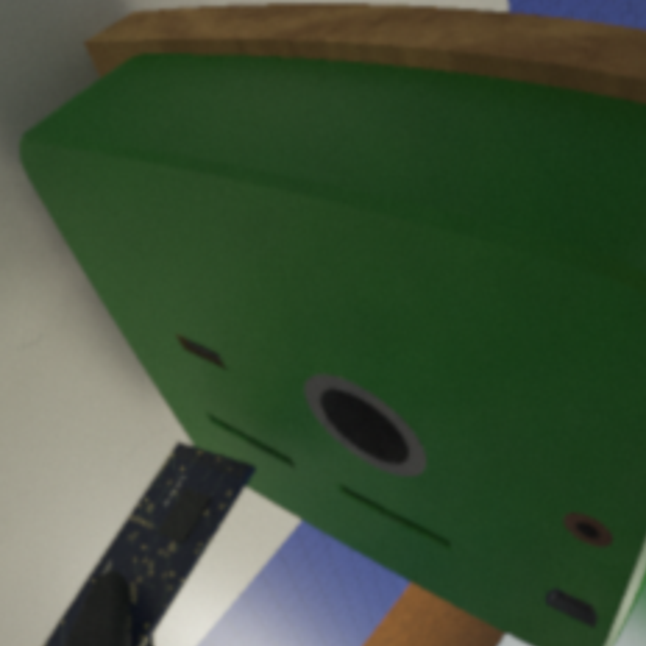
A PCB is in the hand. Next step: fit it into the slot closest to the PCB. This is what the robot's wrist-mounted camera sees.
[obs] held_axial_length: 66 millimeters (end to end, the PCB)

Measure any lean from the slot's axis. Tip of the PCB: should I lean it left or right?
Right.
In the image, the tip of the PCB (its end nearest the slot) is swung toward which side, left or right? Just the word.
left
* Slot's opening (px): (248, 439)
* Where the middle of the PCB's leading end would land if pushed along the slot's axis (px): (234, 433)
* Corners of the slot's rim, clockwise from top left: (206, 413), (289, 458), (294, 467), (212, 422)
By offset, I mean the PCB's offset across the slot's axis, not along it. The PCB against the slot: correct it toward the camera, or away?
toward the camera
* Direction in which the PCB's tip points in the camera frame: [0.48, -0.76, 0.45]
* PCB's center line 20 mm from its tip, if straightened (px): (154, 523)
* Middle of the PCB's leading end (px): (215, 454)
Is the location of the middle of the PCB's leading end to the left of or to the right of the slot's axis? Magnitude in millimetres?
Left, 3 mm
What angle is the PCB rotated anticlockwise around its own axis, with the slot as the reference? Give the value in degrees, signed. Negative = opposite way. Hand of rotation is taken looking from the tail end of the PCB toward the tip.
7
